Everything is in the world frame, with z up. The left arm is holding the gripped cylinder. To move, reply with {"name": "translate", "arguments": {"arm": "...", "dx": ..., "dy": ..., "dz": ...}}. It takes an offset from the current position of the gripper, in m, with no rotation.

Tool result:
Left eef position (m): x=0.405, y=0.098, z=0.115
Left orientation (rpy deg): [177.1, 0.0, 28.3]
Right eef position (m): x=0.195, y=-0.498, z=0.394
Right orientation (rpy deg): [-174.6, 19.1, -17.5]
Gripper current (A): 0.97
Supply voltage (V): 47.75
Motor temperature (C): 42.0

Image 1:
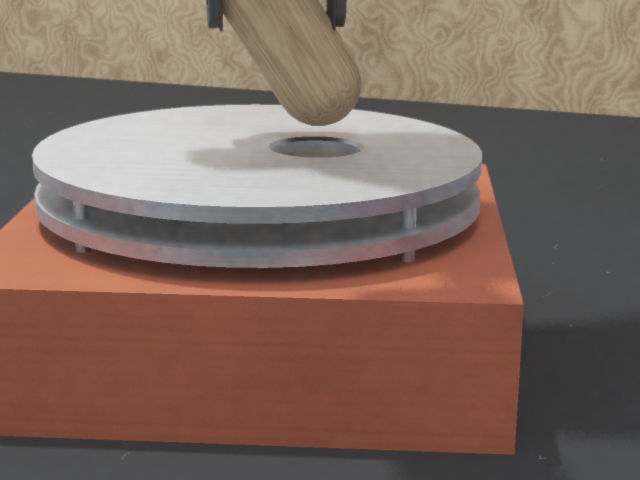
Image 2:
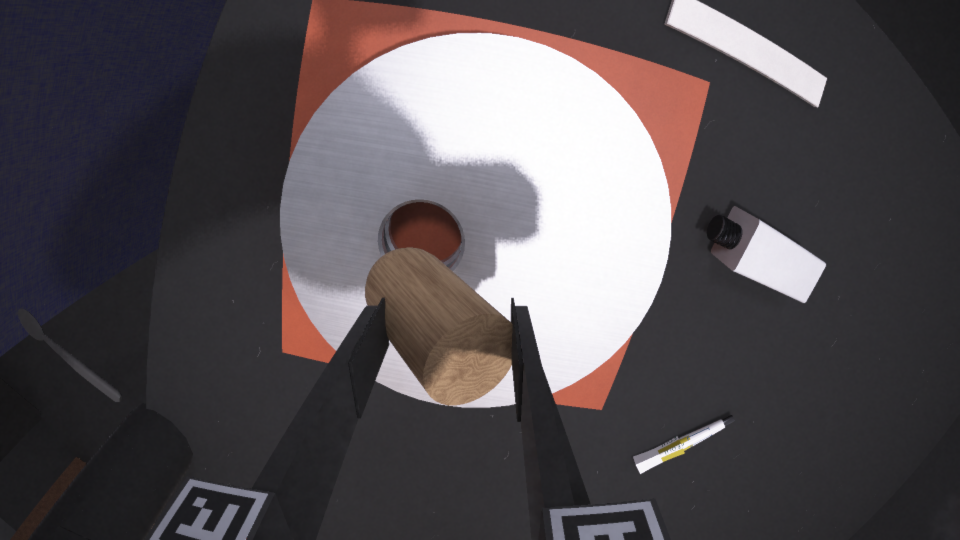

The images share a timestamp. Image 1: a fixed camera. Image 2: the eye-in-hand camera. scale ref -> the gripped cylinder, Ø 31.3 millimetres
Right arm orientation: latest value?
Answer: [-174.6, 19.1, -17.5]
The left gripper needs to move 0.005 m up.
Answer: {"name": "translate", "arguments": {"arm": "left", "dx": 0.000, "dy": 0.000, "dz": 0.005}}
